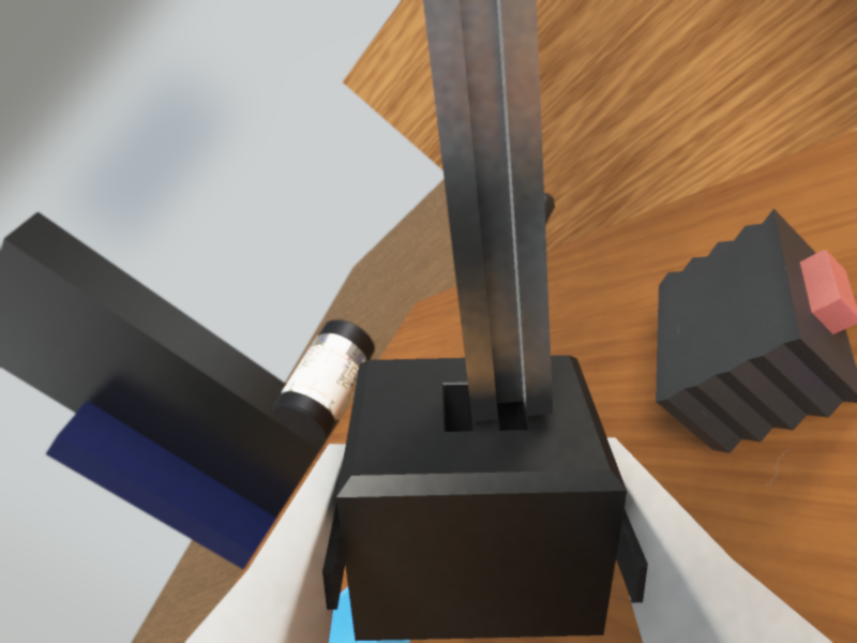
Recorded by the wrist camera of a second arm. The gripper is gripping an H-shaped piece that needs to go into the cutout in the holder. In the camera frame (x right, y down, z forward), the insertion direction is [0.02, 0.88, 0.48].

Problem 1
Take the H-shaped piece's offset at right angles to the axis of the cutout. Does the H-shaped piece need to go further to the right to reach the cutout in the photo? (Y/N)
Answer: N
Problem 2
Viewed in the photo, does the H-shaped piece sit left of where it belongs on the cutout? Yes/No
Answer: No
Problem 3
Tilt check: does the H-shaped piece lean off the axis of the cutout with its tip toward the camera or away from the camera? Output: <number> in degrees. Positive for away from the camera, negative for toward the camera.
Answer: 1
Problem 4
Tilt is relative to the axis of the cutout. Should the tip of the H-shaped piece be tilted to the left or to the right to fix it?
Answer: The tip should be tilted to the left.
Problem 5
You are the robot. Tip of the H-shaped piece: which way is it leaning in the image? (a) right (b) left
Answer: a
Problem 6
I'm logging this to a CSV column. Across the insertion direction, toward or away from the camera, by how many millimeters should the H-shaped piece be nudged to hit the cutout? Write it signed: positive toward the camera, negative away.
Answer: 1
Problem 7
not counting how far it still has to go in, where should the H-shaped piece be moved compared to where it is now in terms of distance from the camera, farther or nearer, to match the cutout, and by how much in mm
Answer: nearer, 1 mm
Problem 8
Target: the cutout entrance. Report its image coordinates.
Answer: [483, 405]
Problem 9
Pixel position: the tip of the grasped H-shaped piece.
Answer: [508, 393]
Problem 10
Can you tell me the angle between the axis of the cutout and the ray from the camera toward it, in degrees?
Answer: 54°
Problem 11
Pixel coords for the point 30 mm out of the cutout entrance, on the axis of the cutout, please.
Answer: [486, 226]
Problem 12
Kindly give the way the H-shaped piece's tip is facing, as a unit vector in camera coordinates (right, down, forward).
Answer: [0.12, 0.86, 0.49]
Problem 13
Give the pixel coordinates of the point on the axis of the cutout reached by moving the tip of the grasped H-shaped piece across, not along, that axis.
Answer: [483, 397]
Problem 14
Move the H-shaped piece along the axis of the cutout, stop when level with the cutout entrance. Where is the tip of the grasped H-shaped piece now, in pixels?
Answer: [507, 400]
